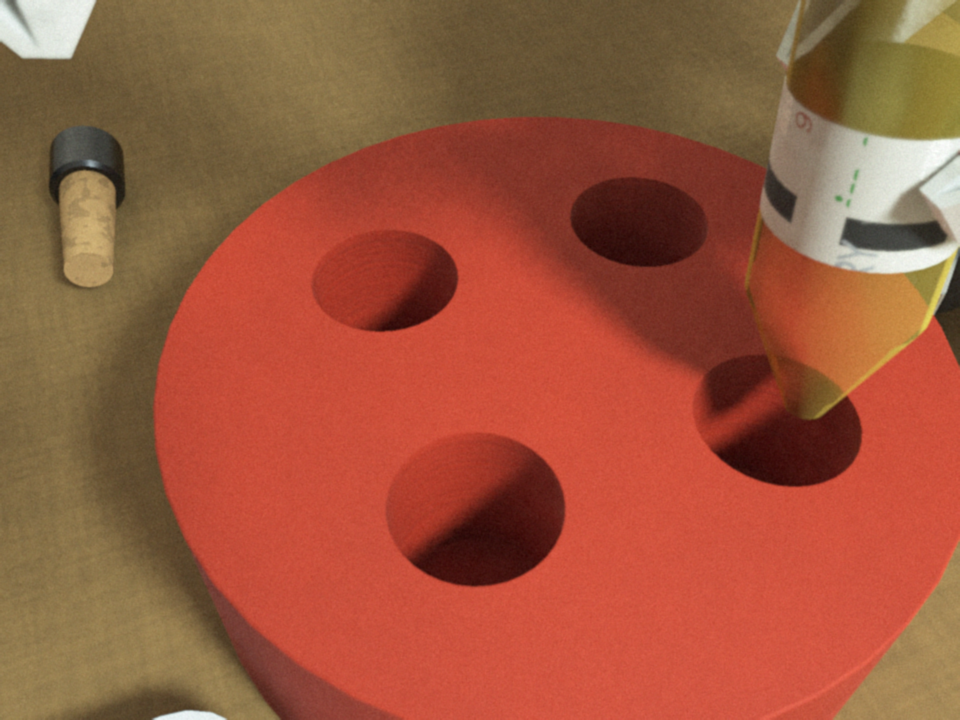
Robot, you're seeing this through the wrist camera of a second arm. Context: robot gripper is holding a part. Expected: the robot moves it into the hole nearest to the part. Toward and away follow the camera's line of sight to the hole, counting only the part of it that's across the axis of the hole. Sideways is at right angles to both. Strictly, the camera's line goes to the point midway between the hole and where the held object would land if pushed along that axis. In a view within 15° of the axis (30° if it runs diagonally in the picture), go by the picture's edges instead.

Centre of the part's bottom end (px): (804, 404)
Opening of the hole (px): (776, 416)
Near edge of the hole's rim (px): (750, 477)
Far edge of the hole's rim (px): (799, 362)
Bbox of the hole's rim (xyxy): [692, 354, 862, 486]
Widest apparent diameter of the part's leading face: 42 px
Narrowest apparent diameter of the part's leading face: 27 px
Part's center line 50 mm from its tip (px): (890, 104)
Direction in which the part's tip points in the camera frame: [0.04, 0.73, 0.68]
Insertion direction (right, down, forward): [-0.01, 0.66, 0.75]

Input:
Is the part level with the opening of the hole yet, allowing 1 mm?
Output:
Yes
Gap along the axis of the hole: 0.5 mm
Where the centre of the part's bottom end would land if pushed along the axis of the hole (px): (803, 406)

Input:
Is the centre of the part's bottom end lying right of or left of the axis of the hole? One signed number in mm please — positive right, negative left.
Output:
3.0

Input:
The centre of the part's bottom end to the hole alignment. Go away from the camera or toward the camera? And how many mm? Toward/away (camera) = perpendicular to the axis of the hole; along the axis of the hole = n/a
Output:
Toward, 3.9 mm

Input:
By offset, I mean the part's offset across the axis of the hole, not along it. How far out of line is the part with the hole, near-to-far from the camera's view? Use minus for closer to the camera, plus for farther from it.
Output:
+3.9 mm

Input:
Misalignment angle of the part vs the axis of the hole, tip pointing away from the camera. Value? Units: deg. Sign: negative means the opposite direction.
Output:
-4

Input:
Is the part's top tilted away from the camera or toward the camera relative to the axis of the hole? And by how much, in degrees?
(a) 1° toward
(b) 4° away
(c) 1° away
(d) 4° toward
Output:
b

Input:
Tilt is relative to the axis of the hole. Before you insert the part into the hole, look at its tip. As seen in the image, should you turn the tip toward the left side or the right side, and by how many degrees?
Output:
The left side, 5 degrees

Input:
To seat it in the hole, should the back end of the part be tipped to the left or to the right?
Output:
right
